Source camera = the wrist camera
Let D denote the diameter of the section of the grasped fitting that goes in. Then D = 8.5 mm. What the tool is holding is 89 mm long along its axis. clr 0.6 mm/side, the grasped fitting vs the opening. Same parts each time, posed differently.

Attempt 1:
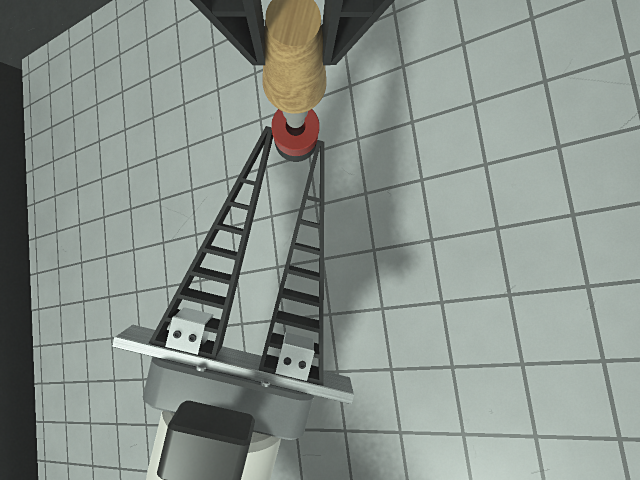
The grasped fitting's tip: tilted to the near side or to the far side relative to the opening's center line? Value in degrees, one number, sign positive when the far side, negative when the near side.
0.0
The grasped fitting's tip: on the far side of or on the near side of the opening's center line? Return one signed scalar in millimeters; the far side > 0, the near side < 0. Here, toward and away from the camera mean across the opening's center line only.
0
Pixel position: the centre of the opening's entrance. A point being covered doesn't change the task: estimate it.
(295, 125)
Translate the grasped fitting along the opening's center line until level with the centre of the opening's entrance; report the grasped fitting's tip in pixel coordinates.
(295, 125)

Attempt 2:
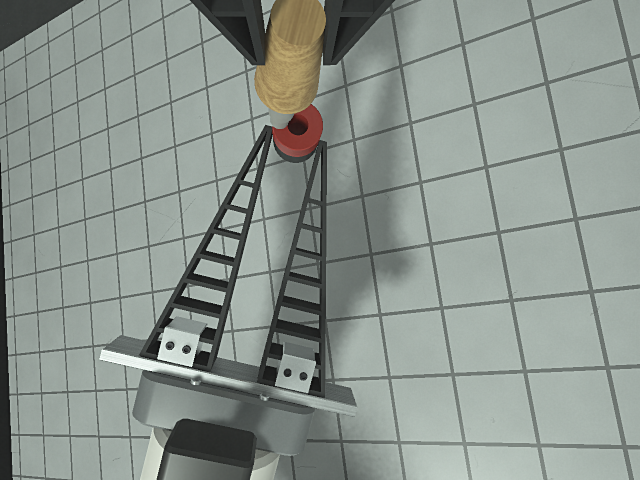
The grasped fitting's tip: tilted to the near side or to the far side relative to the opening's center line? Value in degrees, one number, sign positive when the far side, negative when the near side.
-0.5
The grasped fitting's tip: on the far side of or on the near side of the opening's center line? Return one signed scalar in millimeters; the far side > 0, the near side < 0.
1
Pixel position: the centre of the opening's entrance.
(297, 124)
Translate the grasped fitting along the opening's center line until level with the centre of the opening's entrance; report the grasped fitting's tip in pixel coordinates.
(279, 120)

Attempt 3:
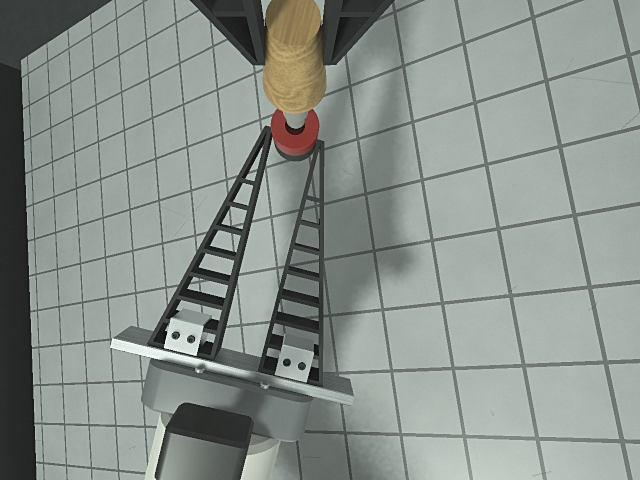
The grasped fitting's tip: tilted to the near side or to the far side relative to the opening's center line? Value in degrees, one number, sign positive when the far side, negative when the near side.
0.0
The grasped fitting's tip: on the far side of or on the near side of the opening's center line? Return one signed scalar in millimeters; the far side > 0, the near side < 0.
0
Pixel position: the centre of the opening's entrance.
(295, 125)
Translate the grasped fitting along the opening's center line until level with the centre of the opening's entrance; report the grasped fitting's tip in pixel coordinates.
(295, 125)

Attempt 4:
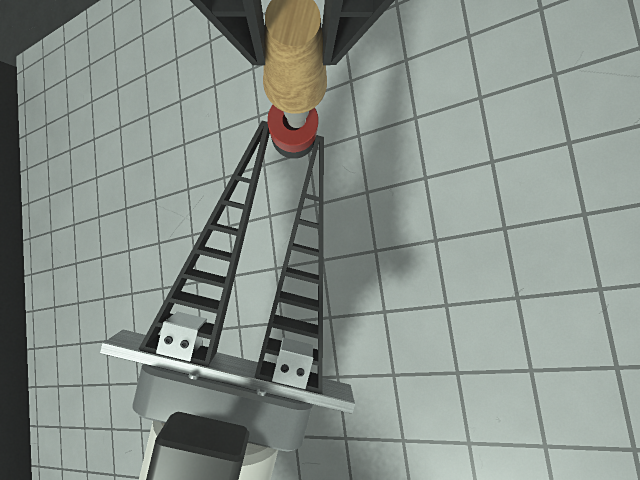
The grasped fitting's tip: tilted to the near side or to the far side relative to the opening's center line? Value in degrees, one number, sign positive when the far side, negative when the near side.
0.0
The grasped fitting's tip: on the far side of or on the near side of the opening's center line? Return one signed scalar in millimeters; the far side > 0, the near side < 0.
0
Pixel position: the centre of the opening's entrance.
(293, 119)
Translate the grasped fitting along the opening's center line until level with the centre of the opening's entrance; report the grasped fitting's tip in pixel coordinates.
(296, 119)

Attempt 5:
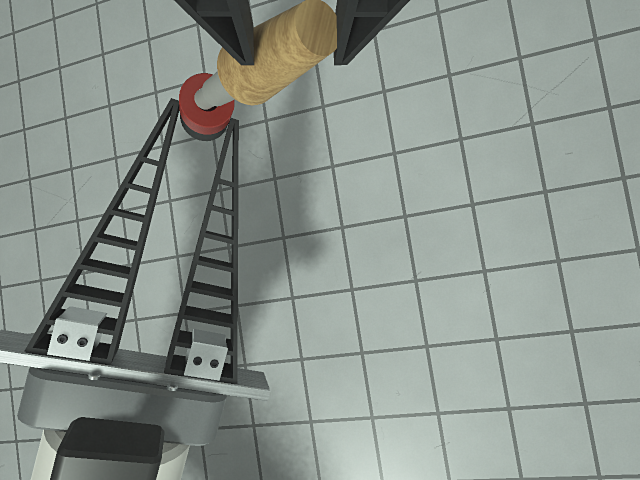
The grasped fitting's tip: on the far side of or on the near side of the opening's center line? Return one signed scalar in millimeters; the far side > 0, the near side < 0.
0
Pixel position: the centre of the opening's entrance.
(207, 100)
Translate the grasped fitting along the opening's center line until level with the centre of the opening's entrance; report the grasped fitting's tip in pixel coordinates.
(203, 100)

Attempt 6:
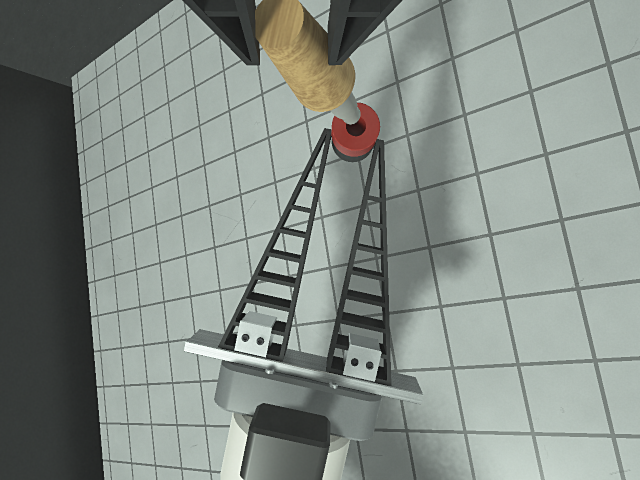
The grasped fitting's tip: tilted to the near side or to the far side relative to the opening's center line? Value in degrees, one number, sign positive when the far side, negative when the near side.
3.4
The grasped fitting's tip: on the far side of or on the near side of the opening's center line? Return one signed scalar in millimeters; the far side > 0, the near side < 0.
1
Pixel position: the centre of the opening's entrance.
(355, 126)
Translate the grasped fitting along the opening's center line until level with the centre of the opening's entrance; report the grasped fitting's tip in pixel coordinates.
(350, 123)

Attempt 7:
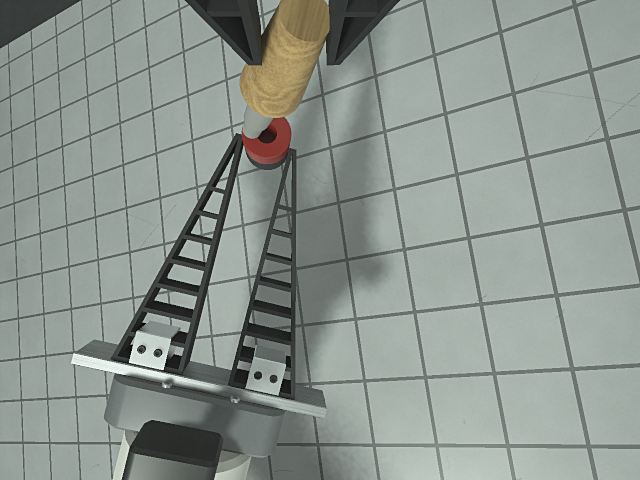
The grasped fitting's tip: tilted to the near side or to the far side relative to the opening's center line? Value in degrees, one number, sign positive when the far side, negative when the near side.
-2.4
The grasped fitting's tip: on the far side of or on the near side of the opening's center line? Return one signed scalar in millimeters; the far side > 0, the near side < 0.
-1
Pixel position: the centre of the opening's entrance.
(266, 133)
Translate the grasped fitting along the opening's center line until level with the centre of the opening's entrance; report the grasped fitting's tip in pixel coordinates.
(252, 135)

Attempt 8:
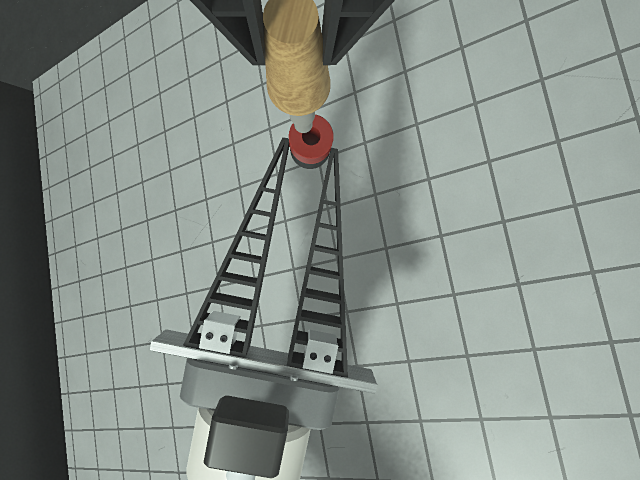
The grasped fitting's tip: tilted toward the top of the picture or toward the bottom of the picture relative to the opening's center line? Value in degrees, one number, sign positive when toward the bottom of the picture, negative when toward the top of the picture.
1.5
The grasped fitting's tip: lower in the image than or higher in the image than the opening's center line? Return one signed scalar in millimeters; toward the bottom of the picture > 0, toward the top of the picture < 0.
1
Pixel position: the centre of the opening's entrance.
(311, 136)
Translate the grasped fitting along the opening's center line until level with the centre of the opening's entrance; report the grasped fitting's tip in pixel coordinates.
(303, 138)
